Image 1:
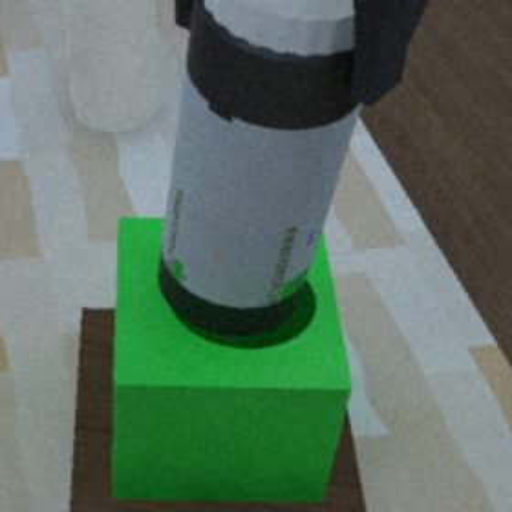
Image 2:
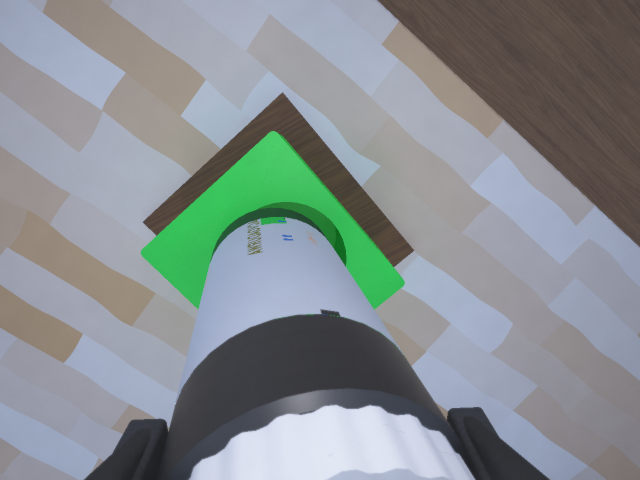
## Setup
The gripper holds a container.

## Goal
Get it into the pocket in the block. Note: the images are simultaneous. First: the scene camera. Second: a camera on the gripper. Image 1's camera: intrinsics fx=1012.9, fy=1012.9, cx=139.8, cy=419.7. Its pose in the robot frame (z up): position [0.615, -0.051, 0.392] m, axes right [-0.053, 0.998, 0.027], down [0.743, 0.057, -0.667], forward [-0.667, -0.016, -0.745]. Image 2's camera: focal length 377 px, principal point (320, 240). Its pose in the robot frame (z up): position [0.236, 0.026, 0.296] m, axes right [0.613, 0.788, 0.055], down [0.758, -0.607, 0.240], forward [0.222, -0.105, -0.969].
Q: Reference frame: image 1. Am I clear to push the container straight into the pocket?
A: Not yet. Swing the container's rear end 4° to the left and 8° further from the camera, pivoting on its leading end. Move the container 6.5 mm to the right and 3.5 mm nearer to the camera. Then slide it straight in.
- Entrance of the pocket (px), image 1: (242, 297)
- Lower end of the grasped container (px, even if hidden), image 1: (229, 282)
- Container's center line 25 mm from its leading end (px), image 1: (238, 242)
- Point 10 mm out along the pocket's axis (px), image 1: (244, 279)
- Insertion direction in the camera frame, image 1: [-0.03, 0.67, 0.74]
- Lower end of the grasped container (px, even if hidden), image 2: (273, 264)
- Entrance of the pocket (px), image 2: (287, 261)
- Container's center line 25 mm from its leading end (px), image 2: (276, 284)
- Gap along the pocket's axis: 4.5 mm
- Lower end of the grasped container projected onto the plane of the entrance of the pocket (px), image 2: (273, 262)
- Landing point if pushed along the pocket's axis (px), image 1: (228, 290)

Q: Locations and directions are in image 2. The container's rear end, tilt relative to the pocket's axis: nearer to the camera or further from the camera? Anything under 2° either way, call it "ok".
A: Further

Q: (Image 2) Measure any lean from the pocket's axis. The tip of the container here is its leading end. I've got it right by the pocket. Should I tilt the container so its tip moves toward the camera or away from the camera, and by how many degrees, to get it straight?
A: Tip away from the camera, 3°
